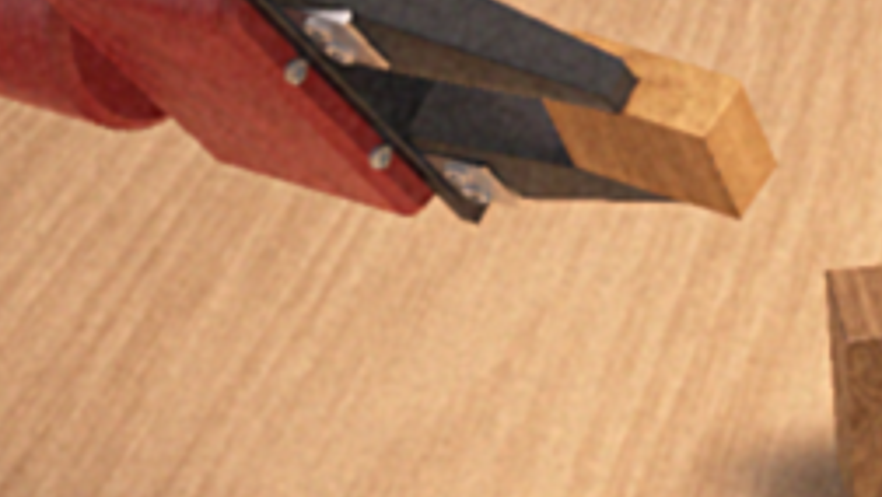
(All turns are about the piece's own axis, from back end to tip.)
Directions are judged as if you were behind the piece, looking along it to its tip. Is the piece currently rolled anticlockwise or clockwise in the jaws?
anticlockwise
